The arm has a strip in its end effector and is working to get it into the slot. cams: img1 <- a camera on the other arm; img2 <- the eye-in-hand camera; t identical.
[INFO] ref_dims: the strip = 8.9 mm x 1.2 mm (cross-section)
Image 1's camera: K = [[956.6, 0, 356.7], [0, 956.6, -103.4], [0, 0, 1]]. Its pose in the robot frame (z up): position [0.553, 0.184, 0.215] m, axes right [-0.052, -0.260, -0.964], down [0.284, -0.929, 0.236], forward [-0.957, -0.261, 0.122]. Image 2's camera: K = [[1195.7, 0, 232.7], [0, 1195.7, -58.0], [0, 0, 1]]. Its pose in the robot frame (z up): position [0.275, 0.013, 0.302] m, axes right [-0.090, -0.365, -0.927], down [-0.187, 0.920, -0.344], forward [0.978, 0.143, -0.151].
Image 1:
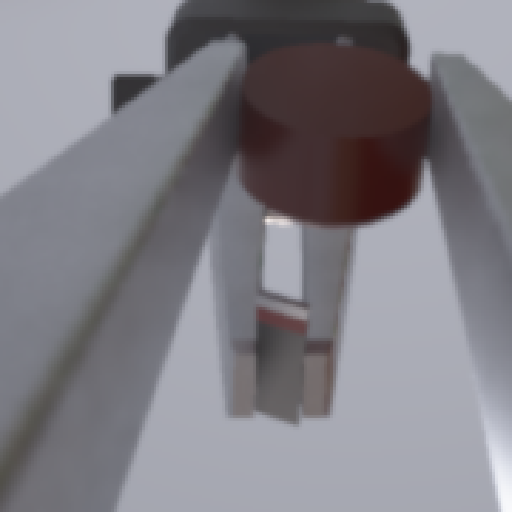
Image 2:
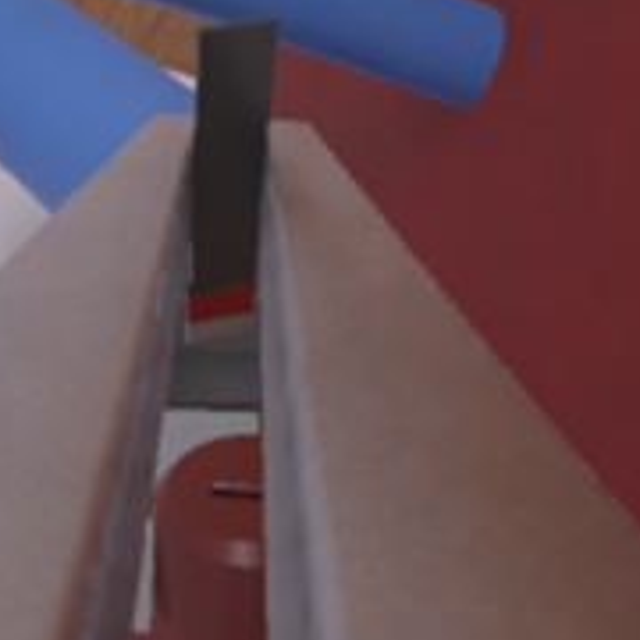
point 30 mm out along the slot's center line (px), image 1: (307, 331)
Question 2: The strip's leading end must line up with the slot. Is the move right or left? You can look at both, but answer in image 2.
right
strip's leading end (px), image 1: (283, 298)
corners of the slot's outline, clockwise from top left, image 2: (213, 484), (285, 491), (283, 502), (211, 495)
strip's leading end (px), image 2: (218, 333)
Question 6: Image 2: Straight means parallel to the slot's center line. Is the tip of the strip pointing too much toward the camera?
No
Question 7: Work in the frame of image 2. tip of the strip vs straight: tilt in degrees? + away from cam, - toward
+26.5°
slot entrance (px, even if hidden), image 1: (323, 172)
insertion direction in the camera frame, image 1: [0.09, -0.95, -0.29]
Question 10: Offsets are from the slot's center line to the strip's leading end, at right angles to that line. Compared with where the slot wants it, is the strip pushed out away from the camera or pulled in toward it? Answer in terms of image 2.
Pulled in
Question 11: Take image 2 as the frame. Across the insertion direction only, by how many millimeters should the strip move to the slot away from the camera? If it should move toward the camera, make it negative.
+2 mm
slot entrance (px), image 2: (248, 493)
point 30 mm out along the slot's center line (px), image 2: (252, 294)
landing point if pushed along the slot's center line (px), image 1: (294, 164)
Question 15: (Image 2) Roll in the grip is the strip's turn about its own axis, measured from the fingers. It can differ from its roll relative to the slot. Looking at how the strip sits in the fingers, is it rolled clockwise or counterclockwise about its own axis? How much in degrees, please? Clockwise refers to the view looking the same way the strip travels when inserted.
counterclockwise, 16.6 deg
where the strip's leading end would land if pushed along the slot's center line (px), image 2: (216, 499)
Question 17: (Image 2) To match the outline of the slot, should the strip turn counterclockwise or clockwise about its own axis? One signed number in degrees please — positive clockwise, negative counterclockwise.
22.1
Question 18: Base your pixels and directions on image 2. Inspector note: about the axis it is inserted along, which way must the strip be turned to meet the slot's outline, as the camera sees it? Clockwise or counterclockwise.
clockwise
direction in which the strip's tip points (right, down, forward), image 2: [-0.04, 0.79, 0.61]
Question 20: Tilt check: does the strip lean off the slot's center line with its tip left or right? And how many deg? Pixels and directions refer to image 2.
left, 1.9 deg
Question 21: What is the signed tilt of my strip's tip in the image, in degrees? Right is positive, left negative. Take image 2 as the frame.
-1.9°
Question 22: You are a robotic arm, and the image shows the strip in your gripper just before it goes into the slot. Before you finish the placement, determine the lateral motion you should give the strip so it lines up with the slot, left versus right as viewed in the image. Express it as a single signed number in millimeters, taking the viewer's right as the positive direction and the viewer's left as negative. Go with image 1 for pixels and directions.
+5 mm
